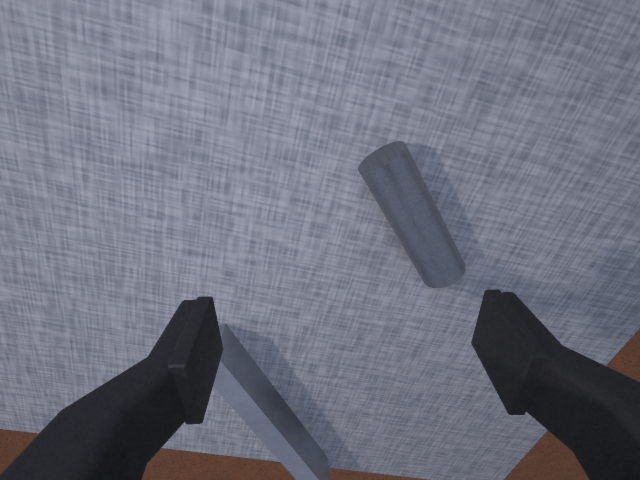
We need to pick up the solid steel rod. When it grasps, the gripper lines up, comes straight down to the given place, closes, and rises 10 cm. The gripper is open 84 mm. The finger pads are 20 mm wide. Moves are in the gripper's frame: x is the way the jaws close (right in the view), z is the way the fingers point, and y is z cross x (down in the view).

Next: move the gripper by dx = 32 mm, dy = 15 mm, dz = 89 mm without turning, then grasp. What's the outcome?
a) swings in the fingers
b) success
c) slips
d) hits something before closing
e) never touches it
b

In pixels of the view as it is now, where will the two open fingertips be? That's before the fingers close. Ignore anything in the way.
(316, 232) and (464, 229)

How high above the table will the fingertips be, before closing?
12 mm

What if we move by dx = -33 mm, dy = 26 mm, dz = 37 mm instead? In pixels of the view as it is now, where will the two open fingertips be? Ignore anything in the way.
(172, 312) and (359, 307)

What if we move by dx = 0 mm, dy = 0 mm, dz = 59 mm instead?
(247, 236) and (426, 232)

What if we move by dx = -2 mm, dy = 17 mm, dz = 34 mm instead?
(238, 299) and (433, 294)

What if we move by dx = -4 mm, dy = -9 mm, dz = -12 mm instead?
(188, 329) and (485, 322)
